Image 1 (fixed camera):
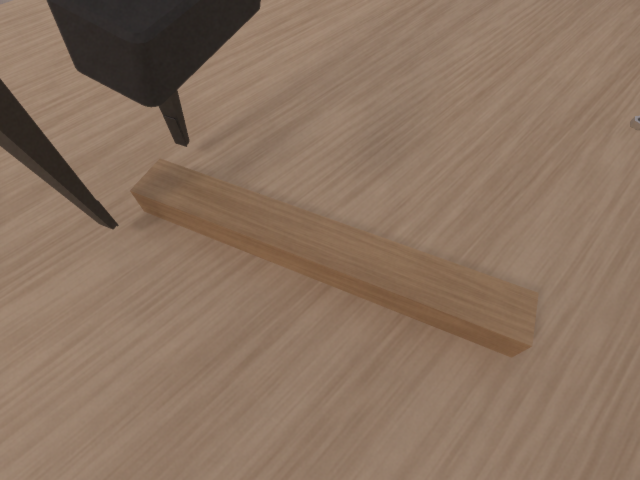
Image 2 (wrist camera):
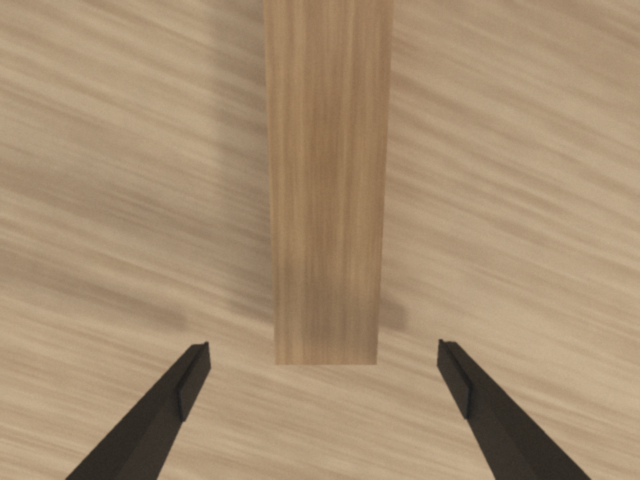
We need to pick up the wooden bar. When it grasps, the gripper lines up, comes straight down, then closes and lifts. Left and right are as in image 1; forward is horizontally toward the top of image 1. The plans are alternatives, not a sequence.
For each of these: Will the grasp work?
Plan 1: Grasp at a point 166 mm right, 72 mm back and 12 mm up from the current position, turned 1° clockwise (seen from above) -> No
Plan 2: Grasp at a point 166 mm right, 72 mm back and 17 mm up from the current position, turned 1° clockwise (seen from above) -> No
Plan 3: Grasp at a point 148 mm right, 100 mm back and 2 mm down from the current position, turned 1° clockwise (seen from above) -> No
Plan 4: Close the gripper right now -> Yes
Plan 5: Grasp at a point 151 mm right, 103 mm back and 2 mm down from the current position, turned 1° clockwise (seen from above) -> No
